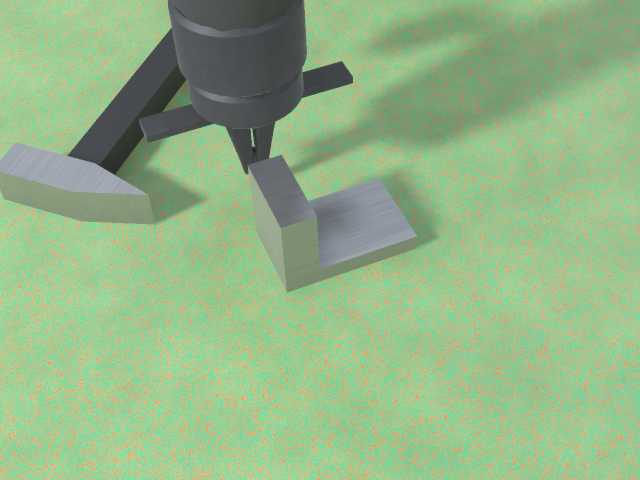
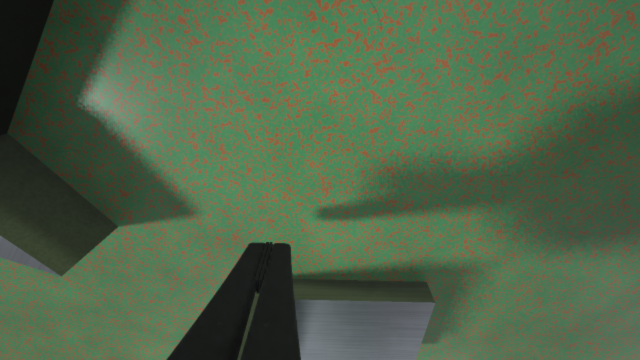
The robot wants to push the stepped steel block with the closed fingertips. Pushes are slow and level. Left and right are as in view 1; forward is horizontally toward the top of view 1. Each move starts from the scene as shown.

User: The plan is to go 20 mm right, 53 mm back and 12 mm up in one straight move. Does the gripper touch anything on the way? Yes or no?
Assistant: Yes

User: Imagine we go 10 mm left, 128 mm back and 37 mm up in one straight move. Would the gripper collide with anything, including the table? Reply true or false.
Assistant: true

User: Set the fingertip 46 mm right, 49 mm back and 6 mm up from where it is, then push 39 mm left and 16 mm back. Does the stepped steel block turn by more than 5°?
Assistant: No.

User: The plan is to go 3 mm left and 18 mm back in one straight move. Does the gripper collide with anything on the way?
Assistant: No

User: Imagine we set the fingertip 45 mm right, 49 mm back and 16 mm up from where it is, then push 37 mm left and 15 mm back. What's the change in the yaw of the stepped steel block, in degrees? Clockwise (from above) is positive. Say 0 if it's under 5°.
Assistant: 0

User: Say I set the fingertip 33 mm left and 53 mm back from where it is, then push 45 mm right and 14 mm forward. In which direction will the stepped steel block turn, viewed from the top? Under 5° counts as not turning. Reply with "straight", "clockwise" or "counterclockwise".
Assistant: clockwise
